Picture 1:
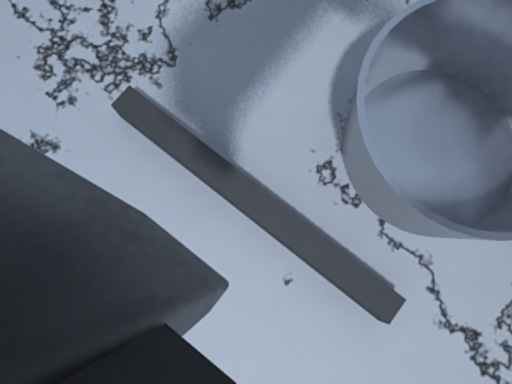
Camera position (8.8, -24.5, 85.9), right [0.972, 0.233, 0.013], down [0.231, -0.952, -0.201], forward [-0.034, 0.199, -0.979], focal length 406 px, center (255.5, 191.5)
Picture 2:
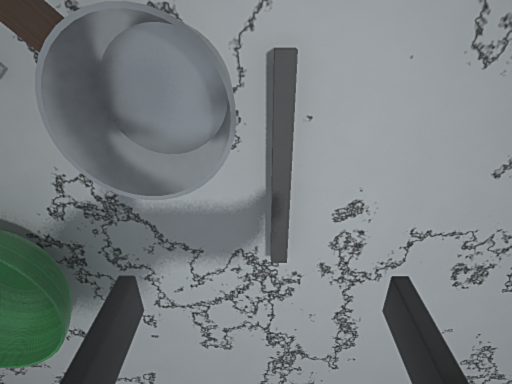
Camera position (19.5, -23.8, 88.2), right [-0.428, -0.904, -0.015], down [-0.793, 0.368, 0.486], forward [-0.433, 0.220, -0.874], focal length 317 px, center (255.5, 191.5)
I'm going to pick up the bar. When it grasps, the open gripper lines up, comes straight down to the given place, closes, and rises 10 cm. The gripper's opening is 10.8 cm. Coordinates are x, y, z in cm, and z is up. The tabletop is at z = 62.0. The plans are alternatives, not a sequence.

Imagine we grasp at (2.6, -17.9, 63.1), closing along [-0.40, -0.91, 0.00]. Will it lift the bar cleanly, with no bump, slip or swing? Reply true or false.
true

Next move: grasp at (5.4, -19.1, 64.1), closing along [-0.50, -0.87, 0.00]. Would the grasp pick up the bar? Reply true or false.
false

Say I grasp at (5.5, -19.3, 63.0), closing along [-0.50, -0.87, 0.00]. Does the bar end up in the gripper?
Yes

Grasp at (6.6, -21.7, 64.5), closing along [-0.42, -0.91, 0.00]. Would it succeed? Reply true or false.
false

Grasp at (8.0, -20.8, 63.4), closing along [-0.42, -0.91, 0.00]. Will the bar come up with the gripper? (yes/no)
yes

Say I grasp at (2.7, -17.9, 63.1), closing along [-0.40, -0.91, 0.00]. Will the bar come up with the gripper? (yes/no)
yes

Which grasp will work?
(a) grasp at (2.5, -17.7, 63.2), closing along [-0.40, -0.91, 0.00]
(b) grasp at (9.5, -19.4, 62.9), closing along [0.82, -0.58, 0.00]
(a)

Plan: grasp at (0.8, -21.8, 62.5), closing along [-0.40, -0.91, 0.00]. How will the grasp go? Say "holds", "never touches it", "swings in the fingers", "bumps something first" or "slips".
holds
